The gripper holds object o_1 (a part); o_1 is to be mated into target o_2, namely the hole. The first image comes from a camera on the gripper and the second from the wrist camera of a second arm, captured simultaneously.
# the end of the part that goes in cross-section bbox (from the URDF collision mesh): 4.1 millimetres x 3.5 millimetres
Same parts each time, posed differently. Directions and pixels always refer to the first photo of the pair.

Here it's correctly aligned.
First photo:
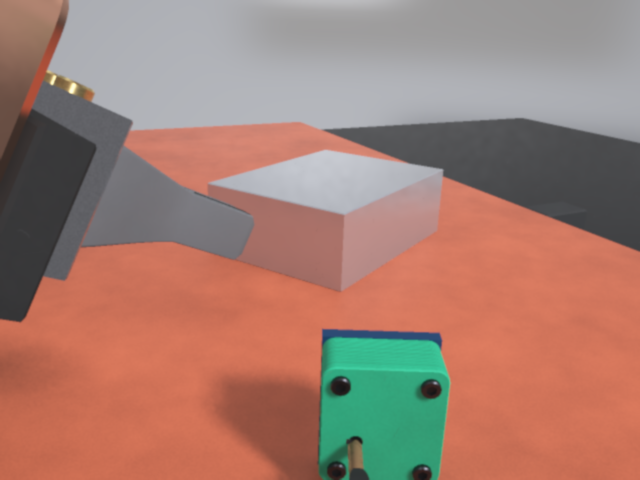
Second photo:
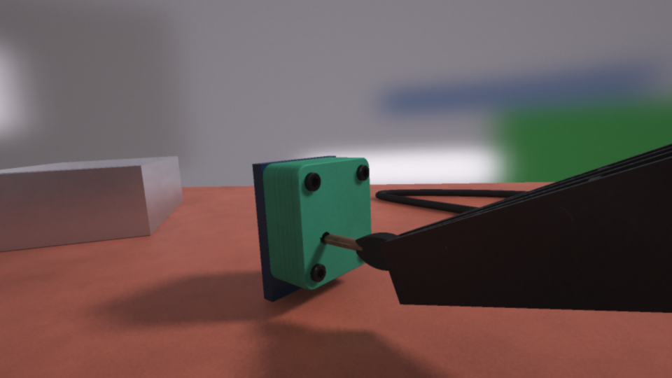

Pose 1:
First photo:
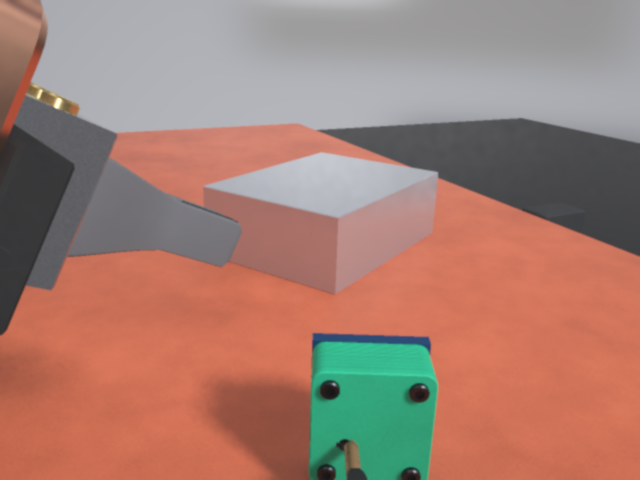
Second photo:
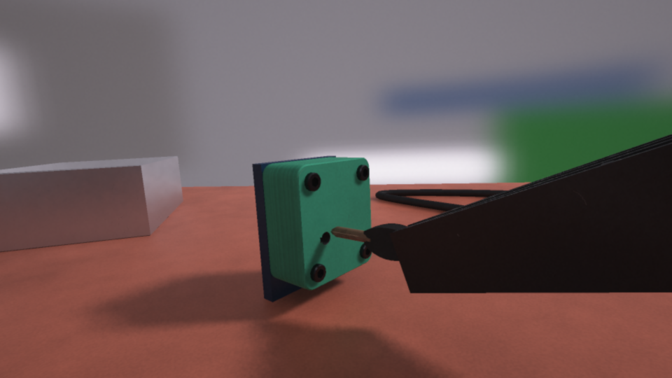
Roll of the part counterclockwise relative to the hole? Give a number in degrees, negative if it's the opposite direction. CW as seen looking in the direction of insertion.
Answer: 0

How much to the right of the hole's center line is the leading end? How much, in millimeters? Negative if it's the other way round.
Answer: 2.0

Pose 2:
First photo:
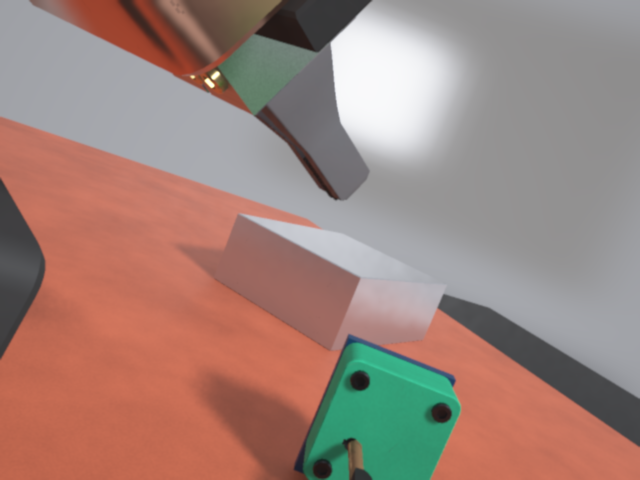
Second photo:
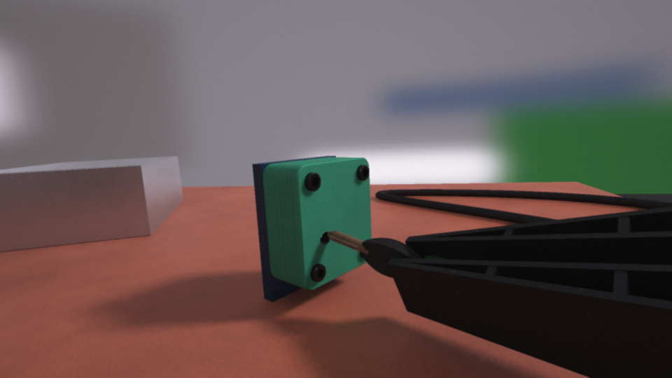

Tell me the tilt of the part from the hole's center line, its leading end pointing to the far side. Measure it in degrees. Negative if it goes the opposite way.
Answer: -13

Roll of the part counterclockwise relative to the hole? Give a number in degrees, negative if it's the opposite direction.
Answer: 2

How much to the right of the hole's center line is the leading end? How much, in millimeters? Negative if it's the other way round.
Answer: 1.2

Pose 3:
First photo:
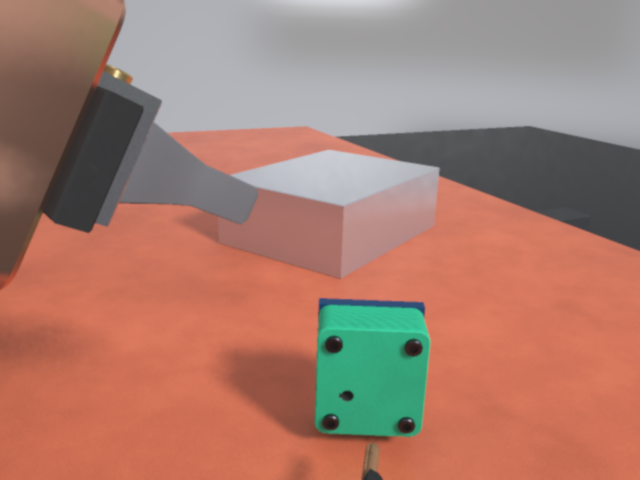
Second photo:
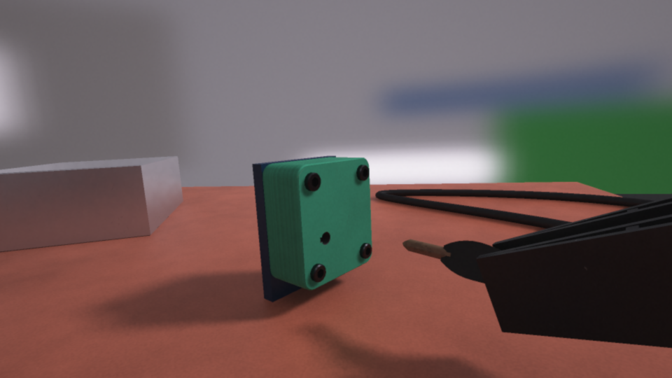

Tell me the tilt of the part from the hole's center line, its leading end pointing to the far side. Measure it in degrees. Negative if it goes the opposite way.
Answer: 1

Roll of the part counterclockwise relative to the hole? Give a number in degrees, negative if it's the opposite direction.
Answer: -25

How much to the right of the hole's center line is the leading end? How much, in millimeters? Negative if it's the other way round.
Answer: 7.7

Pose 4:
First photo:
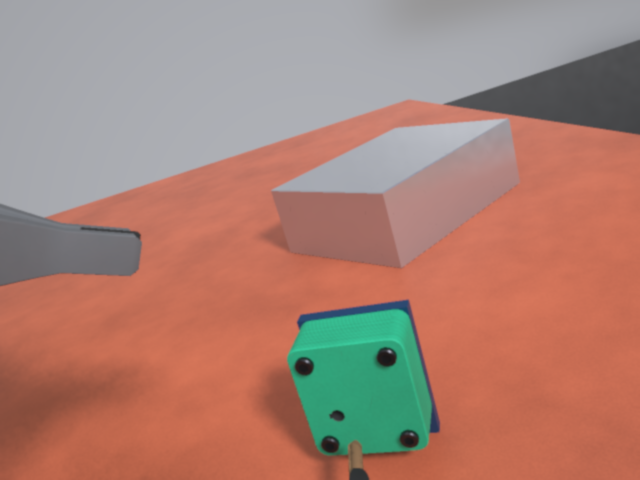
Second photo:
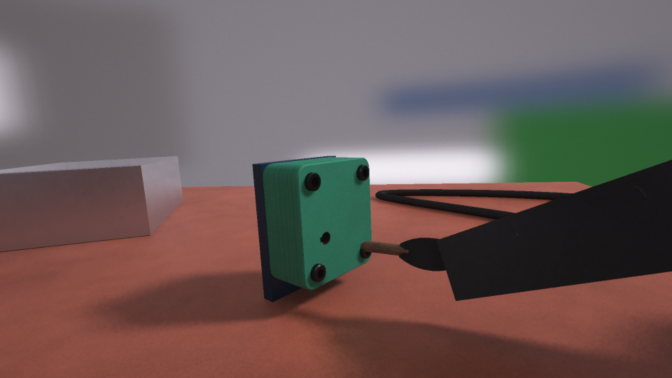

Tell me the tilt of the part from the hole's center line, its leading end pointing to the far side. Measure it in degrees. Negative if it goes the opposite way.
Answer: 6

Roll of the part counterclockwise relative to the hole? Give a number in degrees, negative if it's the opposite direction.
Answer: -17

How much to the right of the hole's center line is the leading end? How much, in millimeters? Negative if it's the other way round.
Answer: 7.2
